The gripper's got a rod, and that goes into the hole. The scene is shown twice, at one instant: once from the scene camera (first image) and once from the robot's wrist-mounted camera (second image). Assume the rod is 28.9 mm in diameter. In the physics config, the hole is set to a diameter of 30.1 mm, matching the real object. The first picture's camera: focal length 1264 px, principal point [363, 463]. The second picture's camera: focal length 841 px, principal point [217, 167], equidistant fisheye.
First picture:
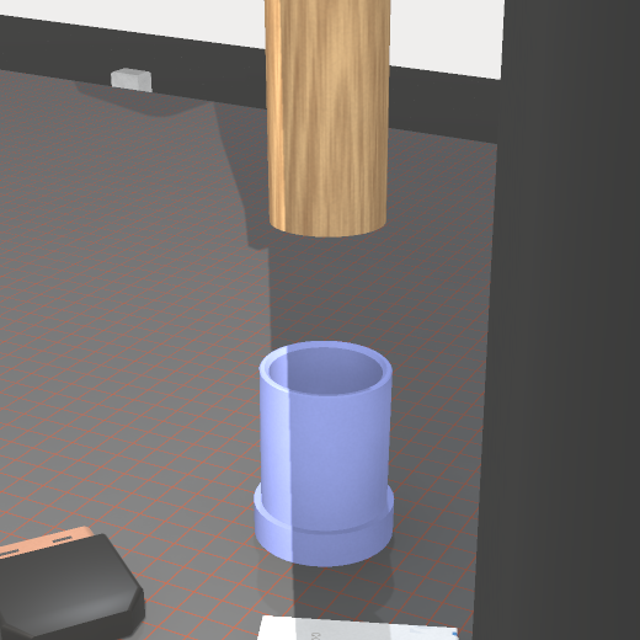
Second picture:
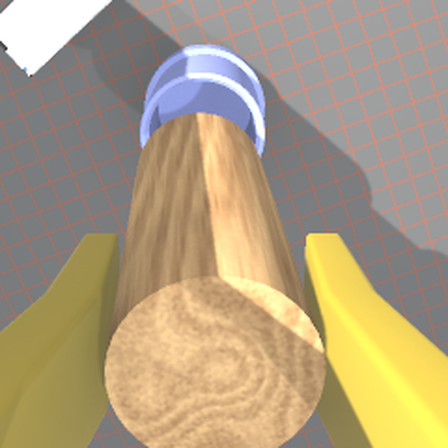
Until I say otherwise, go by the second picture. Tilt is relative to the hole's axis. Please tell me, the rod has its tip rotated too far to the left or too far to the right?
Too far to the left.
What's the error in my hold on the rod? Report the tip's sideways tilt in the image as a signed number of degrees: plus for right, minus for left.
-2.5°
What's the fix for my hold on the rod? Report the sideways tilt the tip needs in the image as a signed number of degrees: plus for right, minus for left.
2.5°
